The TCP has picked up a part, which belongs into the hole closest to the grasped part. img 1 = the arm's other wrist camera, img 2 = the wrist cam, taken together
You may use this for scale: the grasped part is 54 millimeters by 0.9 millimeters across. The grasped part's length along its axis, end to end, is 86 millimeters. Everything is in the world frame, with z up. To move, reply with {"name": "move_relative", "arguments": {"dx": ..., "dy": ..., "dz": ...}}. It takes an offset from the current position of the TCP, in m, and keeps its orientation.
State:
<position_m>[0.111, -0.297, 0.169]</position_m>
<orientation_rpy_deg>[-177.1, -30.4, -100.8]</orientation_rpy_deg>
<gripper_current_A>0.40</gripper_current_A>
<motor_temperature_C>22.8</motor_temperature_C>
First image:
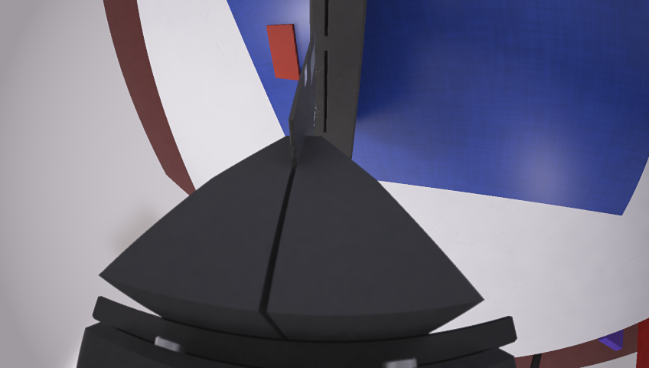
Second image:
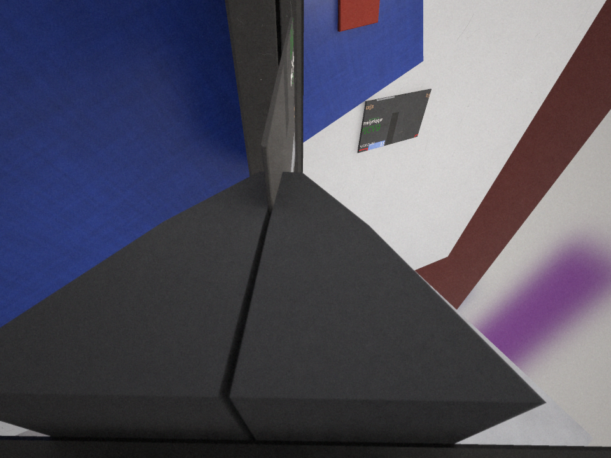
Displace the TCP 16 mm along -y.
{"name": "move_relative", "arguments": {"dx": 0.000, "dy": -0.016, "dz": 0.000}}
